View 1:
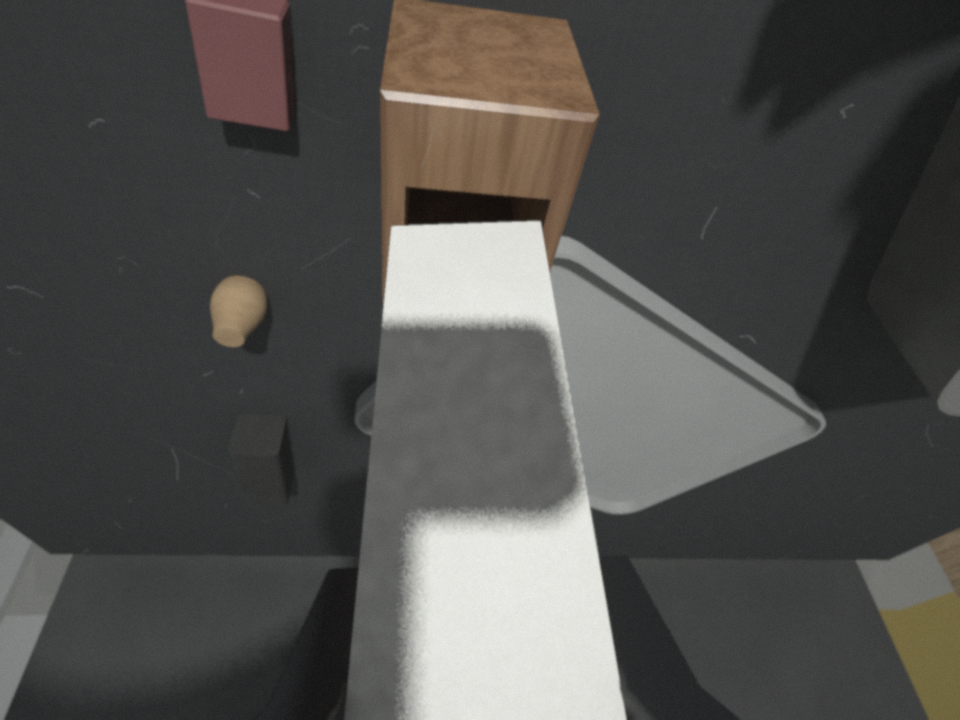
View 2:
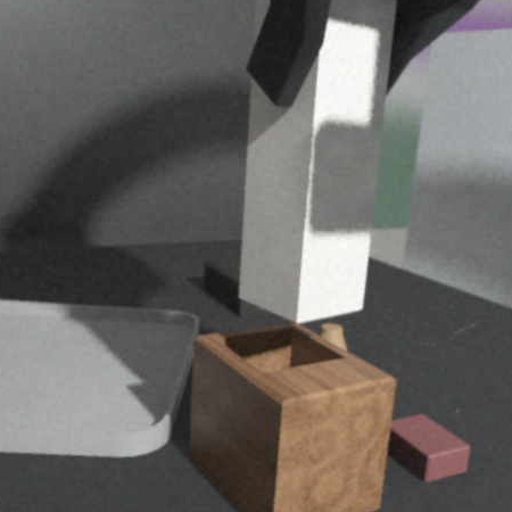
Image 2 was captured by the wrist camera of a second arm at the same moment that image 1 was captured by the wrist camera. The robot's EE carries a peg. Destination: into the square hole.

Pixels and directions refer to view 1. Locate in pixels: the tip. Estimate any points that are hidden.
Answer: [468, 275]
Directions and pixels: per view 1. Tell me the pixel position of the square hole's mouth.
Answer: [470, 249]
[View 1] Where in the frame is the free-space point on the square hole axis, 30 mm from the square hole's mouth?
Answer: [474, 325]
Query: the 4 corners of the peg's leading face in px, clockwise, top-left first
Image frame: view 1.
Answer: [397, 227], [534, 222], [526, 315], [412, 319]
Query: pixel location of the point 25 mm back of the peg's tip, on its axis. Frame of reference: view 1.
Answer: [470, 349]
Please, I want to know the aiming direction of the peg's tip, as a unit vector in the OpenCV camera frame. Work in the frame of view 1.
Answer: [-0.04, -0.79, 0.62]
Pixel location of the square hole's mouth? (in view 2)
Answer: [279, 347]
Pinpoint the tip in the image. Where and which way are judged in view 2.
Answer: [300, 306]
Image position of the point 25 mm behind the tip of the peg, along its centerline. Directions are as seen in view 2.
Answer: [305, 244]
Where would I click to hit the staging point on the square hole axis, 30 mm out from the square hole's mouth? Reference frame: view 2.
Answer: [284, 278]
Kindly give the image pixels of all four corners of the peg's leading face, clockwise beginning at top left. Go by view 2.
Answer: [243, 300], [302, 290], [357, 311], [297, 324]
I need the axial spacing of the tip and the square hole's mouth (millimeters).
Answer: 20.8
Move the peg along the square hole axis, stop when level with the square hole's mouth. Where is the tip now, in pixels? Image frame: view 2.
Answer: [295, 354]
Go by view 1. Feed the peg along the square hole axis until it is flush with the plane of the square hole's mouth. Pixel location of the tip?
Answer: [466, 224]
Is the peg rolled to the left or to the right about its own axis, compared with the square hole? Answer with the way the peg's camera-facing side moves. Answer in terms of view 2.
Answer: right
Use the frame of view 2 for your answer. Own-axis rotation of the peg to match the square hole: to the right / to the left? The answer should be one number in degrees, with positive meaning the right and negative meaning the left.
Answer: -8
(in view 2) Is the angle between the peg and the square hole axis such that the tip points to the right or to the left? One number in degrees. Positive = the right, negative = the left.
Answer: 0
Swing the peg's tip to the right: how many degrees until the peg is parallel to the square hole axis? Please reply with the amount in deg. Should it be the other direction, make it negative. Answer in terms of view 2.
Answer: 0
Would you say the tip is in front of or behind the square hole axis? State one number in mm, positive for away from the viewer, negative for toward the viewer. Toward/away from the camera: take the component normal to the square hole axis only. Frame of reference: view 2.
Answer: -6.1
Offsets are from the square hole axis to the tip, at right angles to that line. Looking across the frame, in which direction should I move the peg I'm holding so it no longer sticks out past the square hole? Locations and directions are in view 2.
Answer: To the left.
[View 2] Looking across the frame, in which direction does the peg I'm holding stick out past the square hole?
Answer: To the right.
